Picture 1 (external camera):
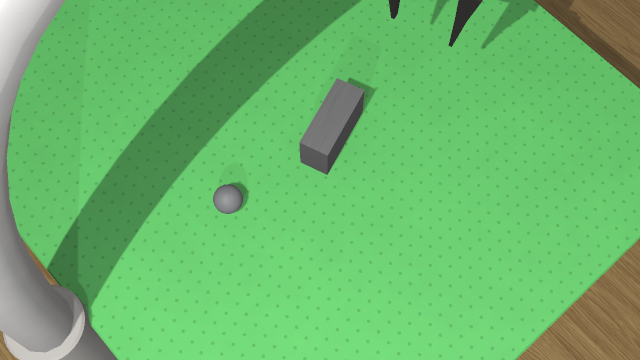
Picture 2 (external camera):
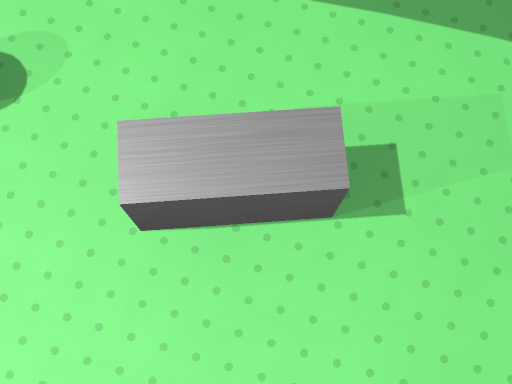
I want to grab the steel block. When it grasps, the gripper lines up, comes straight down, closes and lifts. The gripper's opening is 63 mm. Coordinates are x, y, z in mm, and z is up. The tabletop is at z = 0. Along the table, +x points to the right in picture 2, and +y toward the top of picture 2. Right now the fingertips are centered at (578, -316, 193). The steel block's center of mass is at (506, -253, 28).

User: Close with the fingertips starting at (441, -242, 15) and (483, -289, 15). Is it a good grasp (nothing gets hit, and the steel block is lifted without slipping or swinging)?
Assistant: No
